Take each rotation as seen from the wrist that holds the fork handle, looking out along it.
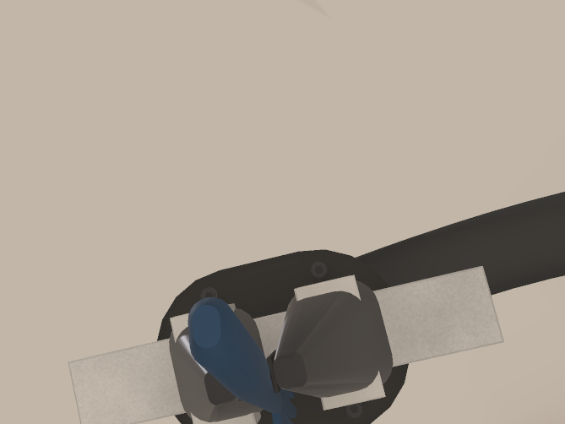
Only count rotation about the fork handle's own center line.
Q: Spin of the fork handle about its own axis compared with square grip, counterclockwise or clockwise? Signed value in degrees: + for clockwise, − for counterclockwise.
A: -6.1
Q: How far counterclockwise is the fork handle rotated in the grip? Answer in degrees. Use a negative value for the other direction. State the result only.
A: 6.1
